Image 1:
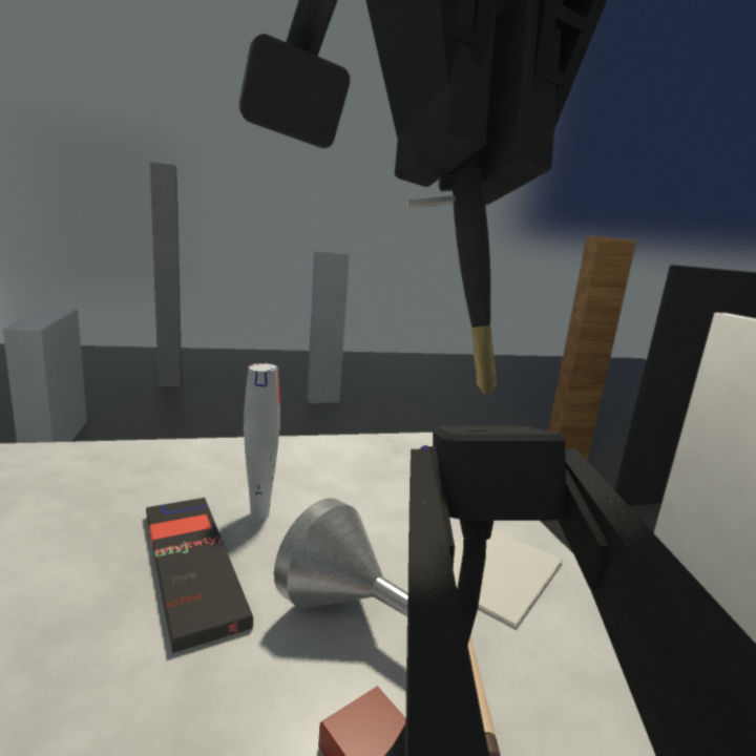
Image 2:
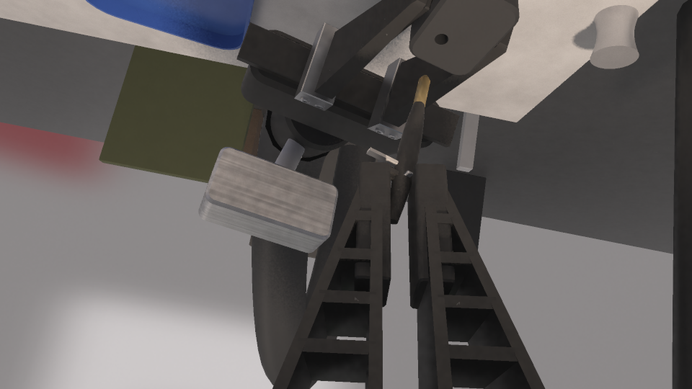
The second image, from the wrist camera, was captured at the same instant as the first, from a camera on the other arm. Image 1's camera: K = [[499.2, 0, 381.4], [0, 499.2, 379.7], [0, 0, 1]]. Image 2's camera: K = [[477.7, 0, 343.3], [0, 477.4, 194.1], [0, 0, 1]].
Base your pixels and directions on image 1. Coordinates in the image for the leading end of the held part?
(487, 393)
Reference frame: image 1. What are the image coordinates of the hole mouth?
(476, 430)
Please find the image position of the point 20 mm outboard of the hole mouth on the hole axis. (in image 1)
(475, 336)
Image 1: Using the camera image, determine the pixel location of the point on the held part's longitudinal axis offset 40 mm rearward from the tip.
(467, 185)
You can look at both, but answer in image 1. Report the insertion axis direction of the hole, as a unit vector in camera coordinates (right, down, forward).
[0.00, 1.00, -0.03]
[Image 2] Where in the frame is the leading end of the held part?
(425, 76)
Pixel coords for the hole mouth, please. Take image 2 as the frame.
(441, 39)
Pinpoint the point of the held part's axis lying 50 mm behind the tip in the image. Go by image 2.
(396, 205)
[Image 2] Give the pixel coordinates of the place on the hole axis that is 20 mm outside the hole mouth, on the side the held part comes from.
(439, 84)
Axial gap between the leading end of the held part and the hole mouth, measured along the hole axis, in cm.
0.78 cm
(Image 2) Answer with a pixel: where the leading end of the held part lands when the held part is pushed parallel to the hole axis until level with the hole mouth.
(426, 60)
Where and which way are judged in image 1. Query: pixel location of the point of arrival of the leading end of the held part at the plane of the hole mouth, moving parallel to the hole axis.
(488, 434)
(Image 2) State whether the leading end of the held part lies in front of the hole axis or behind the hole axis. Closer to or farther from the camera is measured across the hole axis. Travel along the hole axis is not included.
Behind
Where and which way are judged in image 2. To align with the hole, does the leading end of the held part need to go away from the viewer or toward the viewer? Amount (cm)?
Toward, 0.84 cm
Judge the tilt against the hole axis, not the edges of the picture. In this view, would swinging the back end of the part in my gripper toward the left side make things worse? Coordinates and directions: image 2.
Yes
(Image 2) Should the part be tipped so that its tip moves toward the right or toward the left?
Its tip should move toward the left.
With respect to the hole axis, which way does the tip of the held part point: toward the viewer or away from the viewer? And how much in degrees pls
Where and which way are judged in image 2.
Away, 1°
